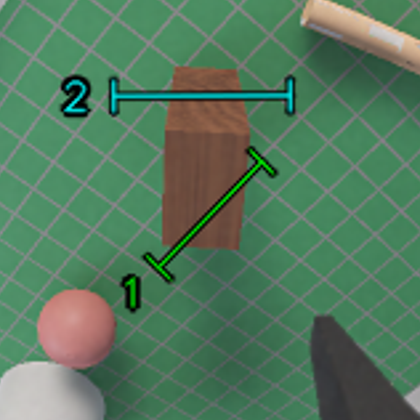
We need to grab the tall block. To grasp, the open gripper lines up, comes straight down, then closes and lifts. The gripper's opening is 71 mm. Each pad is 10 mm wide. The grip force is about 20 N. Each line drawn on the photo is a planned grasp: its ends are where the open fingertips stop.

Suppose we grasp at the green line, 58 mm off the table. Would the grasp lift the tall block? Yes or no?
No
